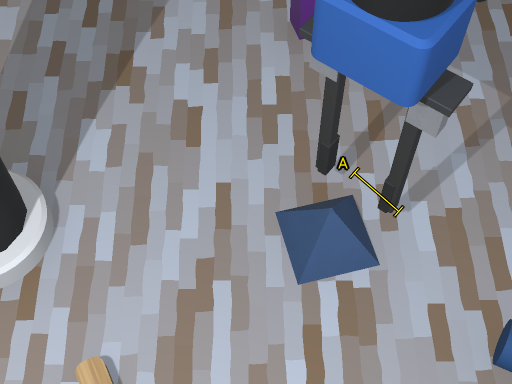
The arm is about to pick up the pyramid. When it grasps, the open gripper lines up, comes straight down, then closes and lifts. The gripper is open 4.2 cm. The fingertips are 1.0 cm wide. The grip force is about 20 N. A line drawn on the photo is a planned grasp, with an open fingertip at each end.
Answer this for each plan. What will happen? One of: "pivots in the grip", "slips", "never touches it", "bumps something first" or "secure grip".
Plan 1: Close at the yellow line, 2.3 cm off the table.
never touches it
